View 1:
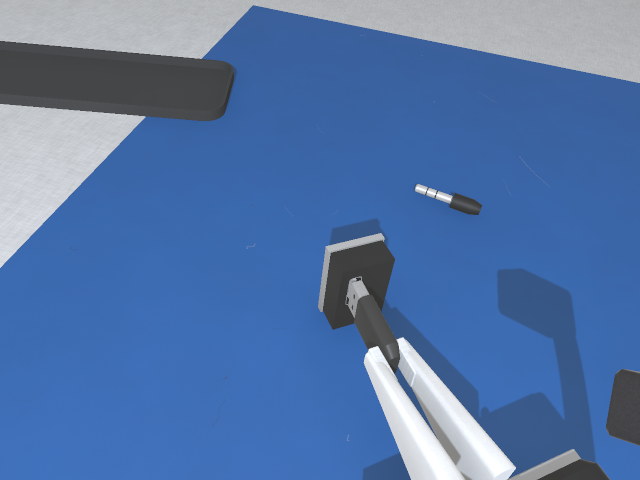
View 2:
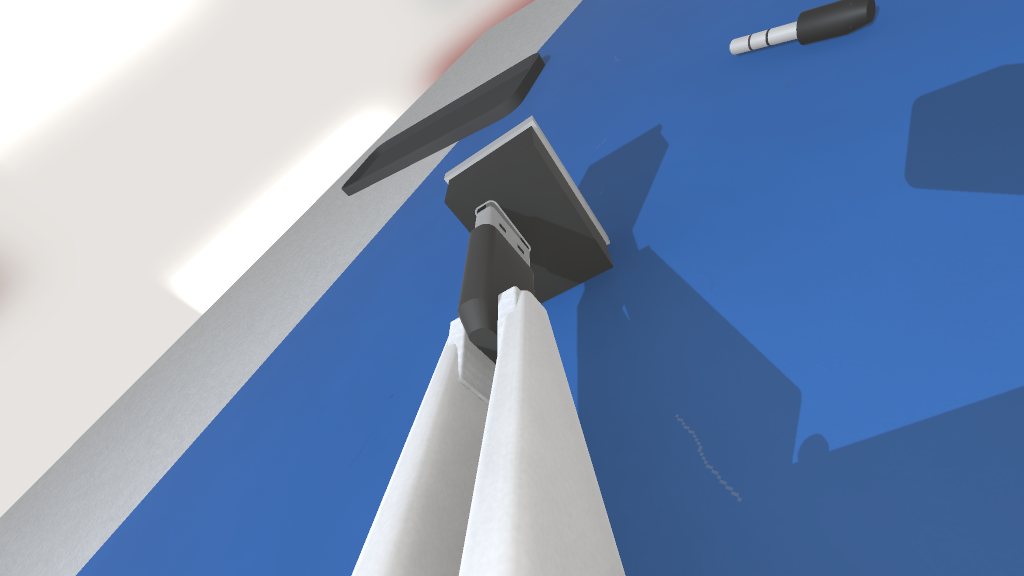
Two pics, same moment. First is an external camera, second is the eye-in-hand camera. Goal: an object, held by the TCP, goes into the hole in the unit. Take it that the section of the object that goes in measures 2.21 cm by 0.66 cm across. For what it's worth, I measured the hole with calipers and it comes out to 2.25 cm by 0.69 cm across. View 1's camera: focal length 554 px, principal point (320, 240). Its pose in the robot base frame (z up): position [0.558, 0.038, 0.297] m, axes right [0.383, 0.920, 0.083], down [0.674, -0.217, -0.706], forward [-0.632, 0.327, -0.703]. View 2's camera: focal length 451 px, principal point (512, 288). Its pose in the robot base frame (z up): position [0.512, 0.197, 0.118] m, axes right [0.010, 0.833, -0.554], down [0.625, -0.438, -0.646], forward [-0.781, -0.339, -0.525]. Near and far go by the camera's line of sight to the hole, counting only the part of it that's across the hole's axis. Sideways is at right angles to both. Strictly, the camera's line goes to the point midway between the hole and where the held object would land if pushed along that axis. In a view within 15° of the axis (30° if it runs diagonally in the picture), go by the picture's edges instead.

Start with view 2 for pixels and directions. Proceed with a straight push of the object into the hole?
Yes. It's lined up and straight, so slide it straight in.
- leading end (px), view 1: (354, 293)
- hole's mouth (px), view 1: (353, 290)
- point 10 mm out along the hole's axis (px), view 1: (361, 303)
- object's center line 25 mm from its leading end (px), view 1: (372, 327)
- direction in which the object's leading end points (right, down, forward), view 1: [-0.35, -0.69, 0.64]
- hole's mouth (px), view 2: (503, 231)
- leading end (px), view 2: (503, 234)
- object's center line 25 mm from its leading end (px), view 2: (501, 283)
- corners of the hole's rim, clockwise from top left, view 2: (474, 211), (492, 200), (531, 250), (513, 259)
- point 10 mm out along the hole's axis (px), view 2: (503, 248)
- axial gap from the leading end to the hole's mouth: 1.8 mm
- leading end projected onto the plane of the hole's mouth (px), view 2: (503, 231)
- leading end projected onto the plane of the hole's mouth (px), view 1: (353, 291)
